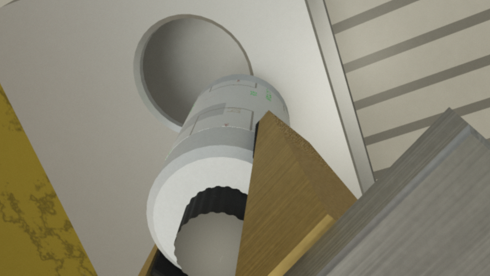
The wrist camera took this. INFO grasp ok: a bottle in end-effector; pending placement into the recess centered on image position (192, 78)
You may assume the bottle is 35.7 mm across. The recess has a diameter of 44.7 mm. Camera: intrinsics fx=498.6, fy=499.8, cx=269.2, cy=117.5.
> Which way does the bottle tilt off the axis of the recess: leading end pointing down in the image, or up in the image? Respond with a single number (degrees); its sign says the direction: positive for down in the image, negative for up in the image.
5
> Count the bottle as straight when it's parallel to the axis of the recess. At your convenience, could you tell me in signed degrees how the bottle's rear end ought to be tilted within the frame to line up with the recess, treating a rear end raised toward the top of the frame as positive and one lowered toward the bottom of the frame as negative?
-5°
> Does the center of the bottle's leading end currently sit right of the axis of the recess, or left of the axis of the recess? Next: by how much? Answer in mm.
19.9 mm right
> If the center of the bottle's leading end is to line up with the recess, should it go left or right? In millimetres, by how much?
19.9 mm left
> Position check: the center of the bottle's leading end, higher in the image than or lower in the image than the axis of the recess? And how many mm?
13.2 mm lower
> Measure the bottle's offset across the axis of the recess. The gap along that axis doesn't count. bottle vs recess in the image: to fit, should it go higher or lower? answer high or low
high
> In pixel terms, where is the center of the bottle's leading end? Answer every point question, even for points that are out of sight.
[240, 120]
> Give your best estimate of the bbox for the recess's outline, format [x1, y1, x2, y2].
[137, 19, 249, 132]
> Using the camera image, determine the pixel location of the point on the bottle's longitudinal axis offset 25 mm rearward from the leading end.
[236, 144]
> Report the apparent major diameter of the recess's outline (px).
120
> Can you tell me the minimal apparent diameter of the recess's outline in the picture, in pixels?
104
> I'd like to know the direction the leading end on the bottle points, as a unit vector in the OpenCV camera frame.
[0.00, -0.31, 0.95]
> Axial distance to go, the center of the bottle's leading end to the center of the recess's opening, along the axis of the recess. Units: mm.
4.0 mm
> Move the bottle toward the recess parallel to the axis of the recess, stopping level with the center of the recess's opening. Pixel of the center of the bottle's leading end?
[243, 116]
